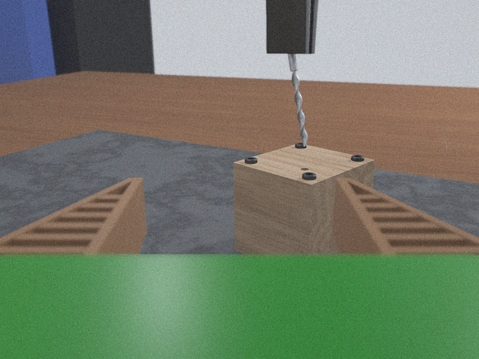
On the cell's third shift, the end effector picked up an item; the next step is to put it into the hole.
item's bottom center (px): [305, 145]
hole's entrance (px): [304, 169]
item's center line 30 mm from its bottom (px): [294, 72]
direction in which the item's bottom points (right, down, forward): [0.17, 0.97, 0.17]
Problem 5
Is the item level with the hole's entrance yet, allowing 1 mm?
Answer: no
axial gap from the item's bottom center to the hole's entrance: 10.3 mm
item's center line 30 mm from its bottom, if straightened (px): [307, 72]
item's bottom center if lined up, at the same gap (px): [305, 145]
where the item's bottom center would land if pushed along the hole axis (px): [304, 169]
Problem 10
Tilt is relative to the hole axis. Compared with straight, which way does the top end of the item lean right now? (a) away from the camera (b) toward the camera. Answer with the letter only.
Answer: a
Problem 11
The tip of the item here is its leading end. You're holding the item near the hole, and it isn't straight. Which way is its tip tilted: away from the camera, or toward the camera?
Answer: toward
